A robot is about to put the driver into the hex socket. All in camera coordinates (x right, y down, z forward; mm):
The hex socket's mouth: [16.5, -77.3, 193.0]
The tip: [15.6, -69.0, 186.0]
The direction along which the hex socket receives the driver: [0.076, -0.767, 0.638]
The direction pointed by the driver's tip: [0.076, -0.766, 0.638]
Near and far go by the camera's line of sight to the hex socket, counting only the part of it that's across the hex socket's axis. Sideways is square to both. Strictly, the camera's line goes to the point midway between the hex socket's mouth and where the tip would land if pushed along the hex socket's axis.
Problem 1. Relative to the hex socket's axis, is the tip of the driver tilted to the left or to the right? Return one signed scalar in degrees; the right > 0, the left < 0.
0
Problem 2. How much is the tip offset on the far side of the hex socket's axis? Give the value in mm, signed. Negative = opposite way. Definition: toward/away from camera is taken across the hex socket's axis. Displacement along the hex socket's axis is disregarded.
0
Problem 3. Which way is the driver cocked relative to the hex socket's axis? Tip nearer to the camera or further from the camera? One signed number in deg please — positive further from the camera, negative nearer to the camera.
0
